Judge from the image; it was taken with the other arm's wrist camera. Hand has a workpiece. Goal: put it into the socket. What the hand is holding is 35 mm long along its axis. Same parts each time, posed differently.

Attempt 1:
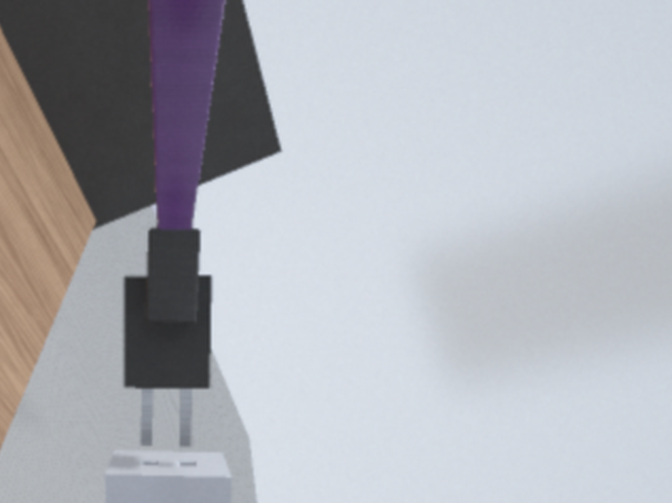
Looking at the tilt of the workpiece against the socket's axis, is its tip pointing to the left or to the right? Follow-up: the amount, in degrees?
0 degrees
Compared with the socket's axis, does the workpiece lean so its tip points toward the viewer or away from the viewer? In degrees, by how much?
0 degrees
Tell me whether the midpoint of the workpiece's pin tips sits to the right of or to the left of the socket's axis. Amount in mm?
0 mm
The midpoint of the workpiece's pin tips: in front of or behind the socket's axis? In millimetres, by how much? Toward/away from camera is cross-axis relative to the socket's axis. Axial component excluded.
2 mm in front
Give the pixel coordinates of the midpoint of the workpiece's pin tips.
(166,445)
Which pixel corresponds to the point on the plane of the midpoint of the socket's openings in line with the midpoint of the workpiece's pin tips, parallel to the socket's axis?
(165,465)

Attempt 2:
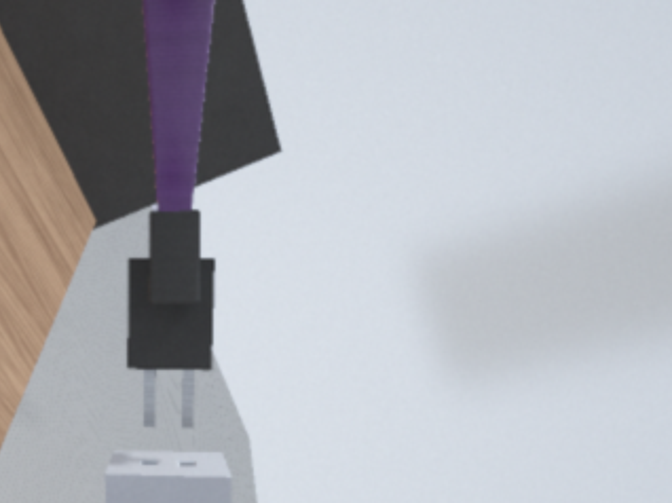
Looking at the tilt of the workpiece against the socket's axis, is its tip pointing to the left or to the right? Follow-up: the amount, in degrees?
0 degrees
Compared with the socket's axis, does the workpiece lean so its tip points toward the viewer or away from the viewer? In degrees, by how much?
0 degrees
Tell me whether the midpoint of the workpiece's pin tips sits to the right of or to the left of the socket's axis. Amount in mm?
0 mm
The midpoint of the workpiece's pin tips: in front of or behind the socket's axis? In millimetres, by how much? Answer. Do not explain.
0 mm
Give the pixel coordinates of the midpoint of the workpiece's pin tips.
(168,426)
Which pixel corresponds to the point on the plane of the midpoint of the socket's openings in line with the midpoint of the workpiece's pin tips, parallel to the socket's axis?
(167,462)

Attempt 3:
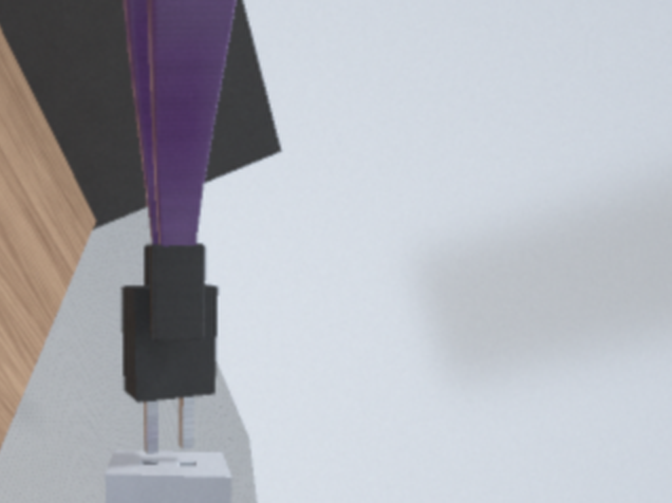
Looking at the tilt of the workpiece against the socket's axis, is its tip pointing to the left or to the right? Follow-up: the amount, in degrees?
1 degree right
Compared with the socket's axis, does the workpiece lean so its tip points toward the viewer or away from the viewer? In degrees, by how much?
8 degrees away
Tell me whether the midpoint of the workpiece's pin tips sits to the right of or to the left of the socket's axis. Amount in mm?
0 mm
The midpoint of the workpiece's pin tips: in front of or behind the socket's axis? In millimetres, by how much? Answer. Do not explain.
0 mm
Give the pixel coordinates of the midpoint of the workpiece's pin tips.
(168,449)
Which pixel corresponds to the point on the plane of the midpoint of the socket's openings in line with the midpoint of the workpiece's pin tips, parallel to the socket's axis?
(168,462)

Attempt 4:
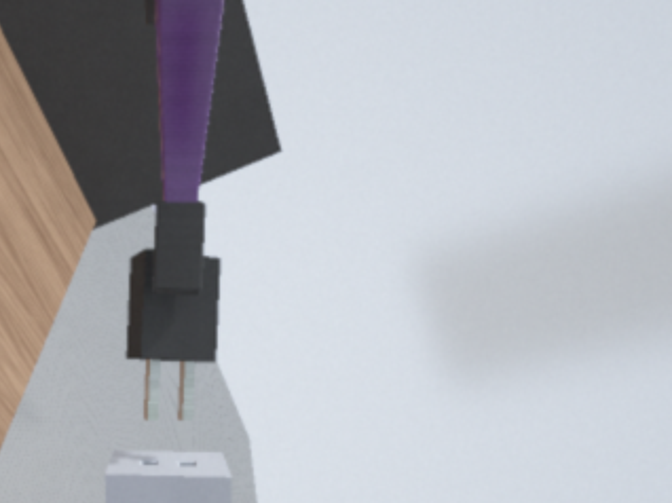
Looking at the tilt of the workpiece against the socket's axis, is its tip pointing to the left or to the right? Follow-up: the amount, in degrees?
2 degrees left
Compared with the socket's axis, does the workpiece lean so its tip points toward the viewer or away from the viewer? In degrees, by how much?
7 degrees toward
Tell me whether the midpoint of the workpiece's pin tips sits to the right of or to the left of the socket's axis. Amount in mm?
0 mm
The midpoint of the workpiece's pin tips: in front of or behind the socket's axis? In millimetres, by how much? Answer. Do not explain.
0 mm
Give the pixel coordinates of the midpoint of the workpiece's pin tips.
(168,420)
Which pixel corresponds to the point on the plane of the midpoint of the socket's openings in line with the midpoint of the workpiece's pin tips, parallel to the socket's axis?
(167,462)

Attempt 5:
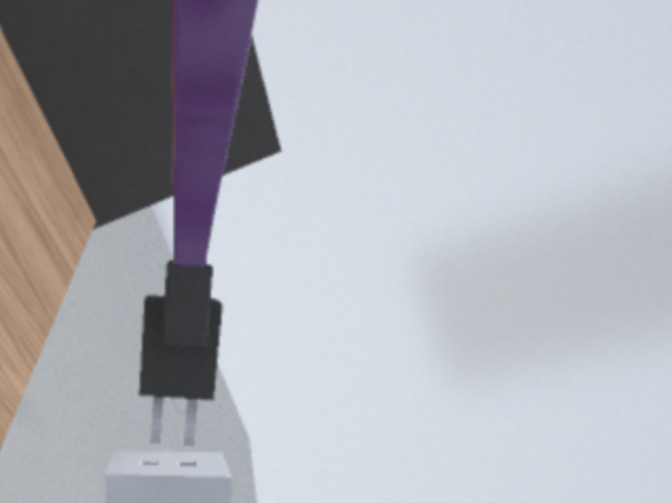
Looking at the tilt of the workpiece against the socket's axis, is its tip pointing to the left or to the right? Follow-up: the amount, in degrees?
3 degrees left
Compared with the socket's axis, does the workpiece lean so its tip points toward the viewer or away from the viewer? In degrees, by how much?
7 degrees away
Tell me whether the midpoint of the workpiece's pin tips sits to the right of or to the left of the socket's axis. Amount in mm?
1 mm right
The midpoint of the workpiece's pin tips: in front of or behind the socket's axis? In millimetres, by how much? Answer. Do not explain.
13 mm behind
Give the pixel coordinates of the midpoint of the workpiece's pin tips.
(172,443)
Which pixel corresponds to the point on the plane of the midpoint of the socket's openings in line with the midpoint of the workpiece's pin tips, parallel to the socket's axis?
(172,446)

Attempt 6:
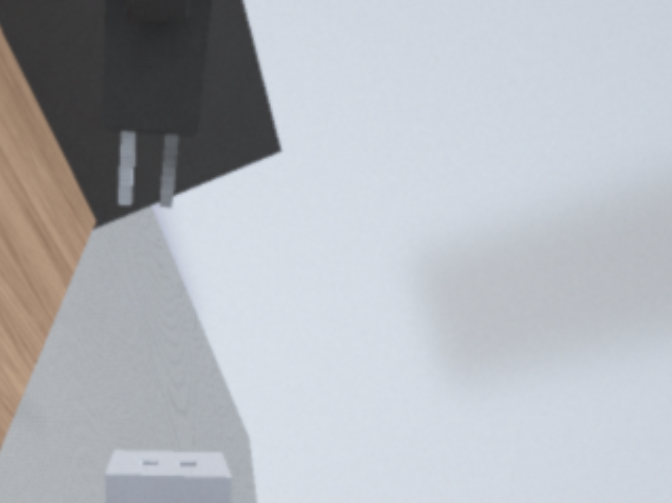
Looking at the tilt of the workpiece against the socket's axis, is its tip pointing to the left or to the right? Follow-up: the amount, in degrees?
4 degrees left
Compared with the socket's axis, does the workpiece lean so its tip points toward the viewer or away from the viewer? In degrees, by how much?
16 degrees away
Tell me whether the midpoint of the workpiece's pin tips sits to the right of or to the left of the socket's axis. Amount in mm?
5 mm left
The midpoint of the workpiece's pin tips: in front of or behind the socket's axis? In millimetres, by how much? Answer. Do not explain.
4 mm in front
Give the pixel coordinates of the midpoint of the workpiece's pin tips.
(145,205)
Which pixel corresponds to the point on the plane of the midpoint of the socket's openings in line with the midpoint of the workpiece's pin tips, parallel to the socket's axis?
(144,468)

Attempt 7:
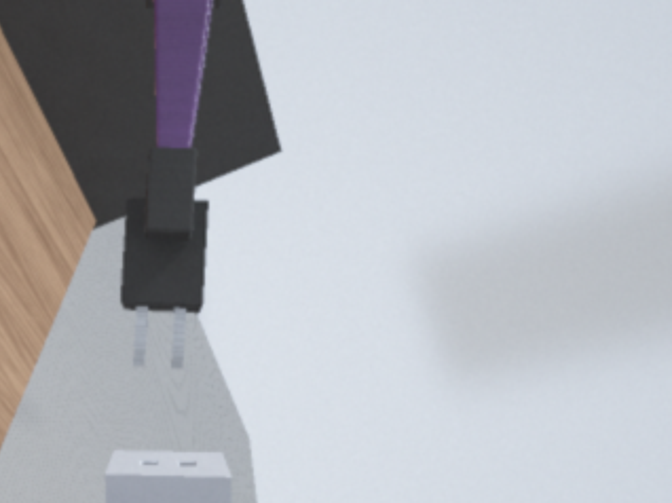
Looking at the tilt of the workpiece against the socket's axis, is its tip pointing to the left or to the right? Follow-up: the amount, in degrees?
3 degrees left
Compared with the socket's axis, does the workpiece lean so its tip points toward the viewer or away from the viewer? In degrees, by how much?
10 degrees toward
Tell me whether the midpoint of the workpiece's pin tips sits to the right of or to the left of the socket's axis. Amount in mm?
2 mm left
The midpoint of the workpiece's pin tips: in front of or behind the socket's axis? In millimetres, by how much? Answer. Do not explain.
1 mm behind
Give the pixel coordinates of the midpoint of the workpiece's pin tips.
(157,367)
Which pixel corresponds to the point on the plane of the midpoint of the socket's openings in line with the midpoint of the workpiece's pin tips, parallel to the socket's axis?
(157,461)

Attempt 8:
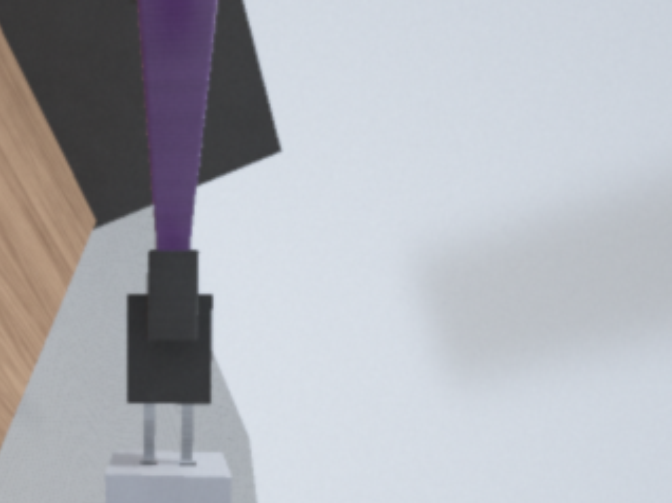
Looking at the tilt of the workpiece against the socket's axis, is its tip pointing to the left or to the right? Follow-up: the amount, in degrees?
0 degrees
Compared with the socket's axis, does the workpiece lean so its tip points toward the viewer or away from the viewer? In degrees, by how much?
0 degrees
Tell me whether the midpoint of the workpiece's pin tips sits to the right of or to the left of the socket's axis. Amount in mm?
0 mm
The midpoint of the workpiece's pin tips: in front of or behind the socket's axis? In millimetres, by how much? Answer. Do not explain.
0 mm
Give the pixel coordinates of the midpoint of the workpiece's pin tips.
(167,458)
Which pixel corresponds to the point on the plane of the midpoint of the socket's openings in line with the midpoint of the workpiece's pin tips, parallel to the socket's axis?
(167,462)
